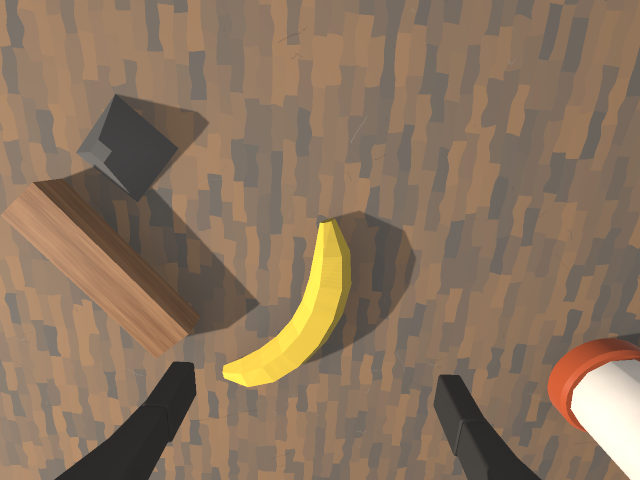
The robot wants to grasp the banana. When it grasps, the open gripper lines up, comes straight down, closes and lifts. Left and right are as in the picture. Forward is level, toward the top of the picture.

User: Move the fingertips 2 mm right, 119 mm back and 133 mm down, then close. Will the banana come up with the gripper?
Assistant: No
